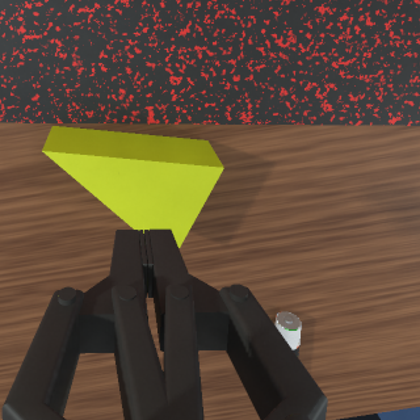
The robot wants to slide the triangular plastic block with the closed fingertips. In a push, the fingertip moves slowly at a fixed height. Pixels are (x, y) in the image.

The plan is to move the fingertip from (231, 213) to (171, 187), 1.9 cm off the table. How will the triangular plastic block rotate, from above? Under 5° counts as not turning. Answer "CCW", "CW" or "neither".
neither
